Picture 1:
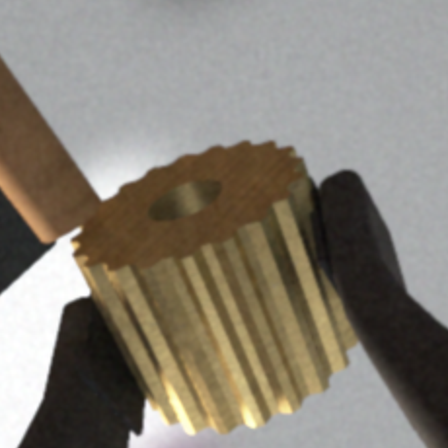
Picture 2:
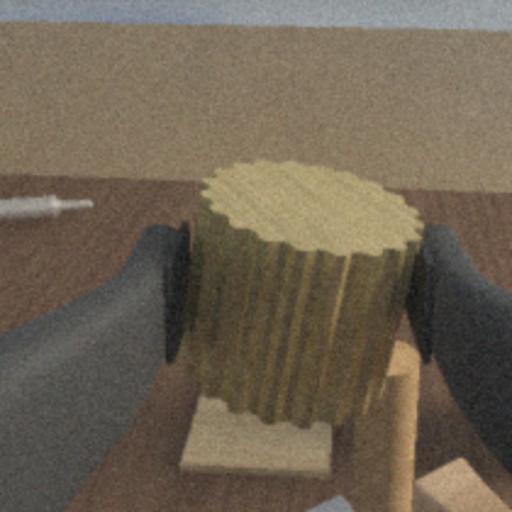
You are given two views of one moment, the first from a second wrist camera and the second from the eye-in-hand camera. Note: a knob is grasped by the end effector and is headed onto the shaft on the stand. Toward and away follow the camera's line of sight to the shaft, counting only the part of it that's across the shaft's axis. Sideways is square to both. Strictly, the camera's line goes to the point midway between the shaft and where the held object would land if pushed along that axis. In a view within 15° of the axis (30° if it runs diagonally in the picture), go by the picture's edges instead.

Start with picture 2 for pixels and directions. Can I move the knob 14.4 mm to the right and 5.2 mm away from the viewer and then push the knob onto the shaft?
Not yet. Swing the knob's back end 10 deg to the left, pivoting on its leading end. Then make that move, and guide it straight on.
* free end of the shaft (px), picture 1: x=71, y=219
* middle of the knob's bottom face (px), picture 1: x=184, y=199
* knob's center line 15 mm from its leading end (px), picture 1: x=229, y=306
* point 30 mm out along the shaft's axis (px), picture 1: x=199, y=392
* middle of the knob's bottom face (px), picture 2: x=281, y=358
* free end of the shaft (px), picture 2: x=388, y=356
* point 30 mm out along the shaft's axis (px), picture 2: x=398, y=152
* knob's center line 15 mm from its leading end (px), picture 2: x=301, y=258
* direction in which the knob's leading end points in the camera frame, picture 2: [-0.17, 0.93, 0.32]
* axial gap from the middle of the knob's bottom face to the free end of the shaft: 2.5 mm
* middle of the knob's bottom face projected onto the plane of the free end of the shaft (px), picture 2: x=281, y=374
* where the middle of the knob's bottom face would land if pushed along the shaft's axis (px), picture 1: x=172, y=181
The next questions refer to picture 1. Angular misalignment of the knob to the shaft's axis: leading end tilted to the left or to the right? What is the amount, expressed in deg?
9 deg right
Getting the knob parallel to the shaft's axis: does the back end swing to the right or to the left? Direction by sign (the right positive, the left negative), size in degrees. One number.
9
